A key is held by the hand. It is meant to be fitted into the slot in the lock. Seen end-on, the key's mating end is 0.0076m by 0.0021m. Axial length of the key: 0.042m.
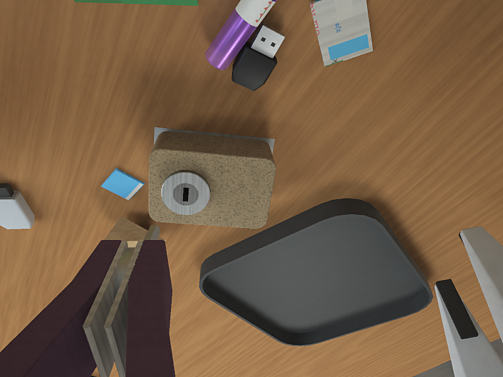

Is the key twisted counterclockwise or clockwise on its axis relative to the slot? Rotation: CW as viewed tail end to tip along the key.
Counterclockwise
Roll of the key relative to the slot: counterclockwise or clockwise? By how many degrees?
Counterclockwise, 7°
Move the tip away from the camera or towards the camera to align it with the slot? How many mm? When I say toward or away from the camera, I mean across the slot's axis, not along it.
Away, 15.9 mm
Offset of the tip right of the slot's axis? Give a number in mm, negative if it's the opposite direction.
-8.9
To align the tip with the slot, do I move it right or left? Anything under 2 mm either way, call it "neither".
Right
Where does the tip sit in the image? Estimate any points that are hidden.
(156, 229)
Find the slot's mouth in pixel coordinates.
(185, 194)
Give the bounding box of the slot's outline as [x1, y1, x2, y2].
[182, 187, 188, 201]
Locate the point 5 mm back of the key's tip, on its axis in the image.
(153, 237)
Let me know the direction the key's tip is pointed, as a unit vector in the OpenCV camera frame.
[0.00, -0.41, 0.91]
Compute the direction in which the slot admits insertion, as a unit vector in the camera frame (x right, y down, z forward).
[-0.07, -0.46, 0.89]
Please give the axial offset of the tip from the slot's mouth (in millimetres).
60.3 mm
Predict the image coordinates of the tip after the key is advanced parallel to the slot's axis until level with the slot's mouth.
(174, 164)
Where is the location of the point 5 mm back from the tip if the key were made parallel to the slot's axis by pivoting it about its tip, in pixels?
(154, 237)
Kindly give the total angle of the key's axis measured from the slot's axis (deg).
5°
